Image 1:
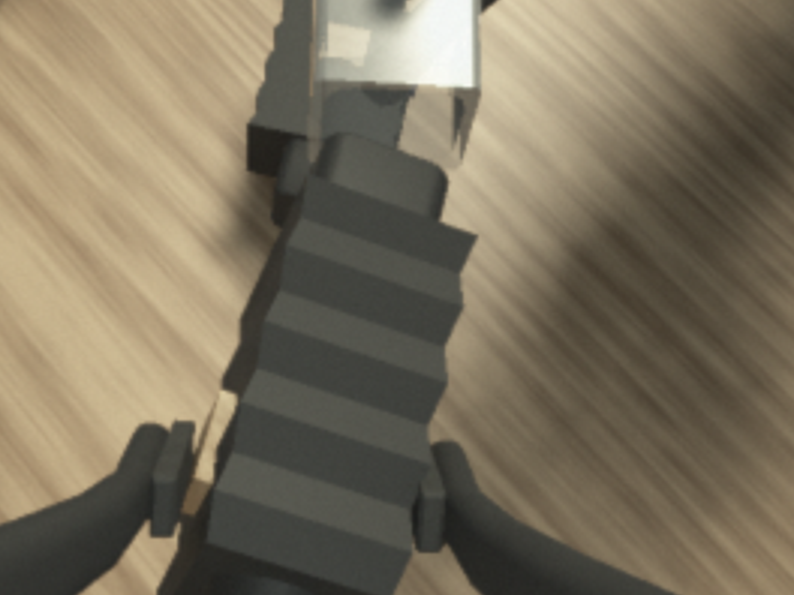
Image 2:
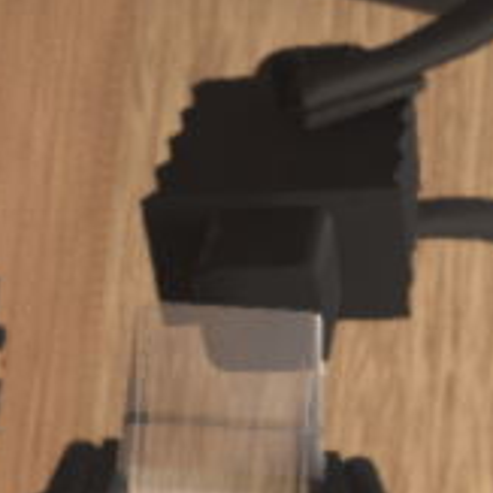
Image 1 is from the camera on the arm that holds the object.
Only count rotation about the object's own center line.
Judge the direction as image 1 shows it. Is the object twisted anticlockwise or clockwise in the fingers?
clockwise
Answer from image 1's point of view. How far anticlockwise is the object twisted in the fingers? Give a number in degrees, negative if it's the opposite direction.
-13
